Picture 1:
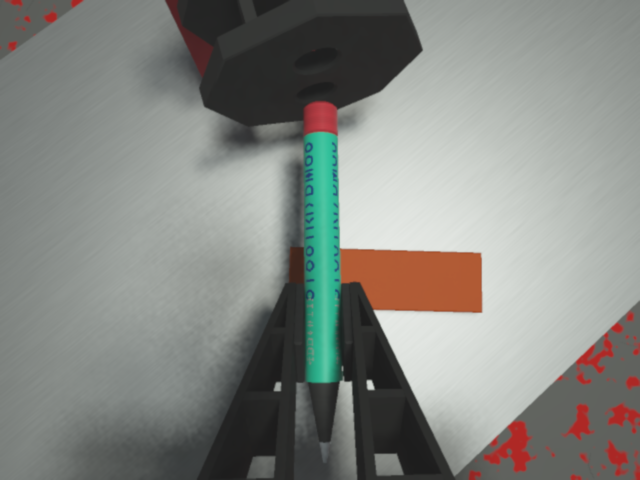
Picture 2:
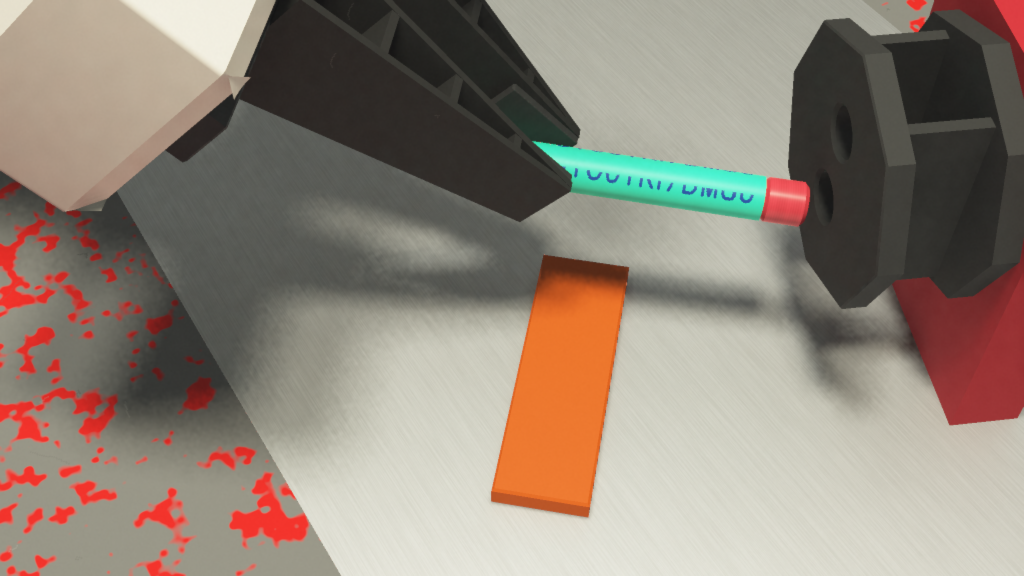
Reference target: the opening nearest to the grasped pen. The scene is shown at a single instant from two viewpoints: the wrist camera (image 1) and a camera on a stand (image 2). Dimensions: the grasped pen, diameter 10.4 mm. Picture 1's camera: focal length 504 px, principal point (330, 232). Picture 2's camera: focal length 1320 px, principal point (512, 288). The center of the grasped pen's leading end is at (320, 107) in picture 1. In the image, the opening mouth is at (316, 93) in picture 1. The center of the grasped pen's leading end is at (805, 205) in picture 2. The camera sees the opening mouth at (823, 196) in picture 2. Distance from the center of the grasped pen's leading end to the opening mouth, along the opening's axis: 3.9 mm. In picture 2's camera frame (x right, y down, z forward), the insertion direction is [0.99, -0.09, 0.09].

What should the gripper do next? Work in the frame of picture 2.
Tilt the grasped pen's back end 14° toward the bottom of the picture and 8° nearer to the camera, pivoting on its leading end. Shift the grasped pen 1.5 mm toward the top of the picture and 1.4 mm nearer to the camera. Then push it straight in.
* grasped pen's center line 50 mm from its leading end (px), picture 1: (322, 269)
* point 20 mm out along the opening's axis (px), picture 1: (334, 154)
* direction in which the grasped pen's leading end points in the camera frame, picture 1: [-0.02, -0.98, 0.19]
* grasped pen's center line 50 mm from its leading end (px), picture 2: (590, 172)
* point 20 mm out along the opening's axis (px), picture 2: (738, 204)
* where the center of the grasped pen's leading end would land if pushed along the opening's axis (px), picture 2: (821, 203)
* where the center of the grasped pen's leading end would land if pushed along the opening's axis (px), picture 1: (316, 95)
